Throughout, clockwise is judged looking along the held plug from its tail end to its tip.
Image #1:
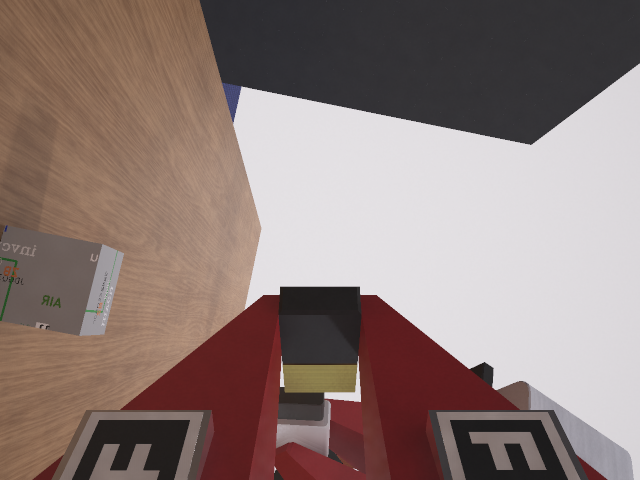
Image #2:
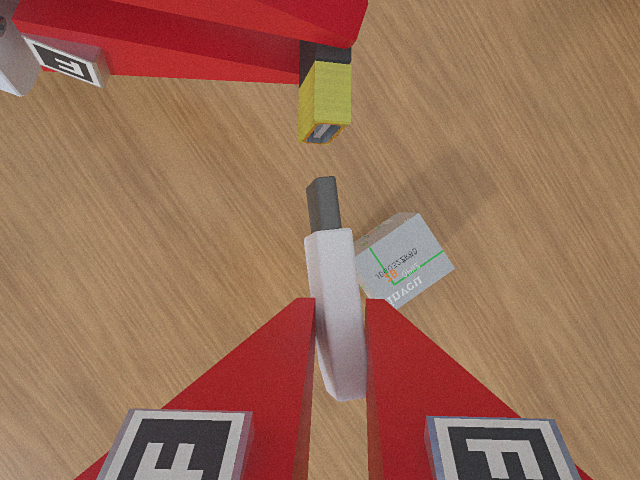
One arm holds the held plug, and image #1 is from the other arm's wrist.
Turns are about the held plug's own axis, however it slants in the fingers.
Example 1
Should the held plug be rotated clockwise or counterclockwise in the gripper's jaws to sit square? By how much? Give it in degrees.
Counterclockwise, 13 degrees

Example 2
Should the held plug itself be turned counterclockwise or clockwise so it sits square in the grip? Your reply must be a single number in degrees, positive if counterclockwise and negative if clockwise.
13
